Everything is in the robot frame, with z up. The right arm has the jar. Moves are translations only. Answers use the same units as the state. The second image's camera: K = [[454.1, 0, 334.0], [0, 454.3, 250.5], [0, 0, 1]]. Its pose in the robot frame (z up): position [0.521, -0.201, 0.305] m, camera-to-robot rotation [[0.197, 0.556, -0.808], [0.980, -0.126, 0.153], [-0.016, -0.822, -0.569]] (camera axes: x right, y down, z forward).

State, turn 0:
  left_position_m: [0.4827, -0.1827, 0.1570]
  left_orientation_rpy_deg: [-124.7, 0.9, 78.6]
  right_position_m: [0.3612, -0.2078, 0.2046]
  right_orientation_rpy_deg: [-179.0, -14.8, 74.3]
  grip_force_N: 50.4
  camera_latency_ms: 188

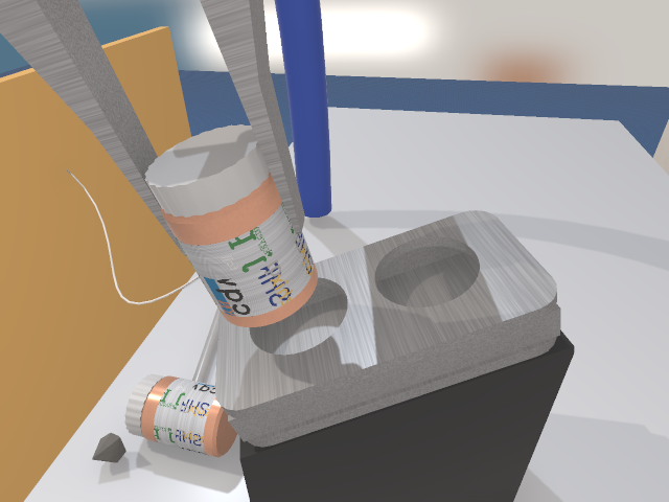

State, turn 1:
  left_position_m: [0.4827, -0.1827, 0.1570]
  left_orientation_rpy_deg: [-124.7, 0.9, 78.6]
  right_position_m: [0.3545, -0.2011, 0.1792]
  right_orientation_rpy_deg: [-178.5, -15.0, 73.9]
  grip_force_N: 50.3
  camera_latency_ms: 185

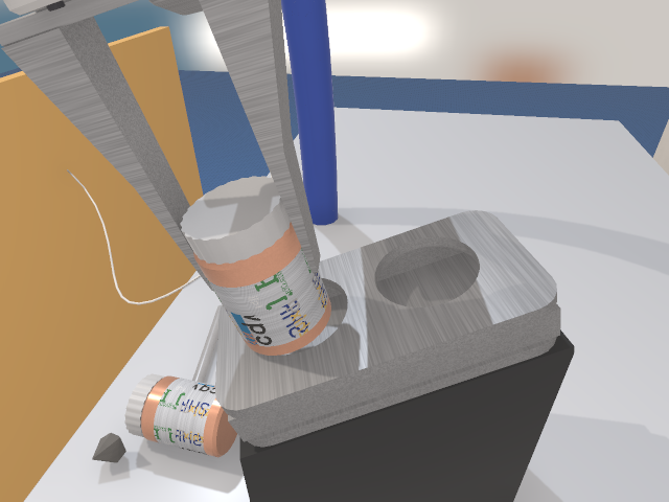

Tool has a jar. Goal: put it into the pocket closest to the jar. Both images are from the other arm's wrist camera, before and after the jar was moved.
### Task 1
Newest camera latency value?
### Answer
185 ms

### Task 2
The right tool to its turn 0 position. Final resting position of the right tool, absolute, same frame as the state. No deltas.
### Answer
[0.3612, -0.2078, 0.2046]

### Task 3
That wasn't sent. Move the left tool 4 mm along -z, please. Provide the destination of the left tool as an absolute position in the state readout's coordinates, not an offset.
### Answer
[0.4827, -0.1827, 0.1530]
